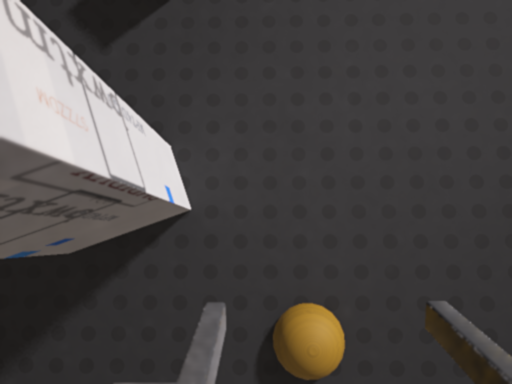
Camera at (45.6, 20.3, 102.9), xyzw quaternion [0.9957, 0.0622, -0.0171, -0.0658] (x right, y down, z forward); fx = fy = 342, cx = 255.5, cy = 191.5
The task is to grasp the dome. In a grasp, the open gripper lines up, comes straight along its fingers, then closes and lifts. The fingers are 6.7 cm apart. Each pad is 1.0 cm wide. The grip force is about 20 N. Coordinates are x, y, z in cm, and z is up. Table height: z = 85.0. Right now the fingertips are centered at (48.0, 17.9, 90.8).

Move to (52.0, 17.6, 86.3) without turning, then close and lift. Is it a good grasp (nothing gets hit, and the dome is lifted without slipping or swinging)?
No.

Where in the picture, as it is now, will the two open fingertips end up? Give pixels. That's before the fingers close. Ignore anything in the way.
(321, 314) and (467, 313)
